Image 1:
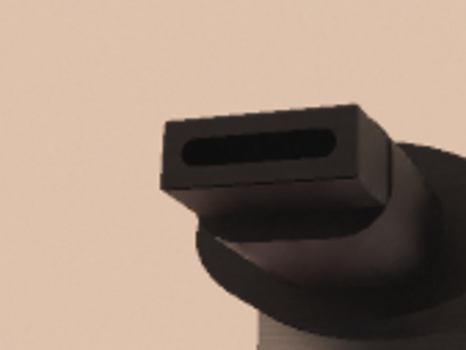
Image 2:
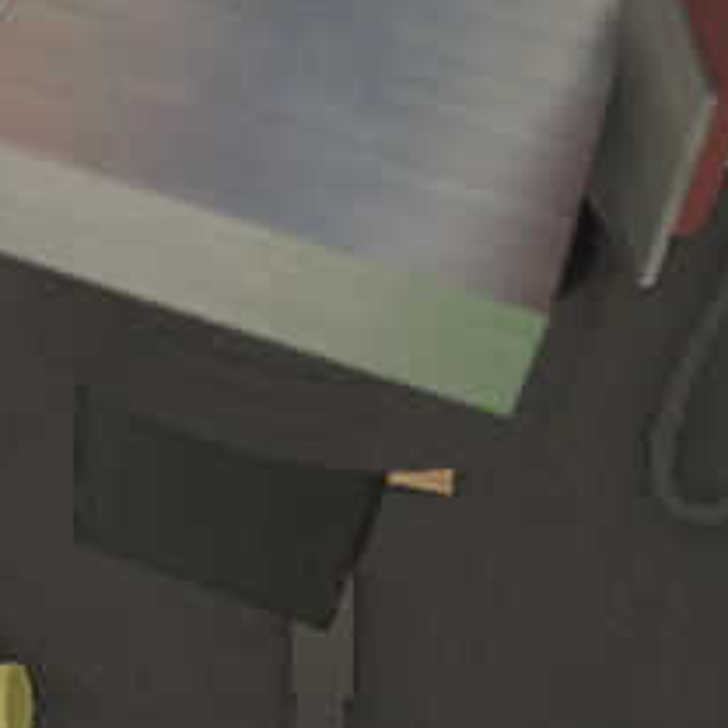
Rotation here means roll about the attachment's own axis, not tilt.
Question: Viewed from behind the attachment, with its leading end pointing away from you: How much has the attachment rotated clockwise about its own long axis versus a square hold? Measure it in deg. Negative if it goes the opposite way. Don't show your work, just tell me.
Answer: +21
